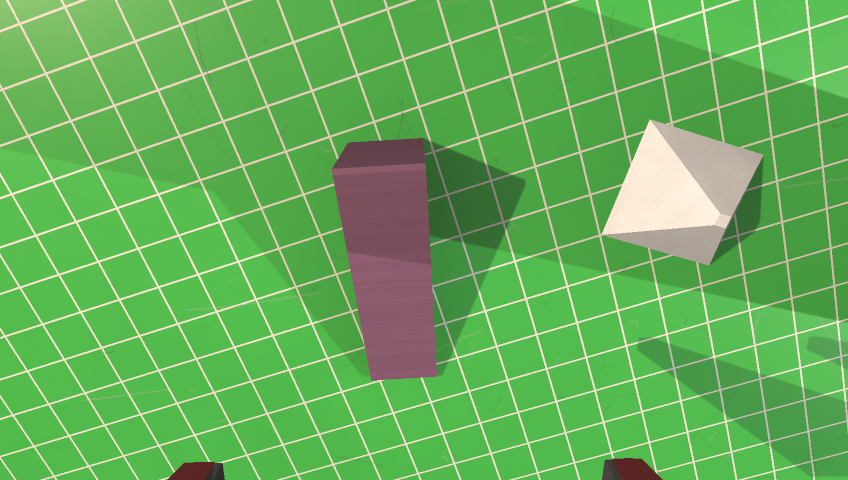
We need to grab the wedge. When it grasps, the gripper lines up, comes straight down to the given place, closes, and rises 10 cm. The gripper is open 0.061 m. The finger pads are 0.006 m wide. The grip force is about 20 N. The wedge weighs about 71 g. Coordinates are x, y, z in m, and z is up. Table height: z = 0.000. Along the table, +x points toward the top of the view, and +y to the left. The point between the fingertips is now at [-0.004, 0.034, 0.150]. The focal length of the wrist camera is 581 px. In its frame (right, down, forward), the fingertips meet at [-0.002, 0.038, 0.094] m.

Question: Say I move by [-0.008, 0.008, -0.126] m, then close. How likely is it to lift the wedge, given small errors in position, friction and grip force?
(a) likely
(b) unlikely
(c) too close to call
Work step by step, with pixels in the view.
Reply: Open fingertips: [310, 249] and [475, 248]
Their height above the table: 0.024 m
Way in: clear.
The fingers overlap it by 0.010 m from their tips.
Width at the pads: 0.029 m
Once gripped, the pads press on it head-on.
Weight: about 71 g
Center of mass: [391, 244], 0.002 m horizontally from the middle of where it's gripped
The pads can hold that.
Answer: a
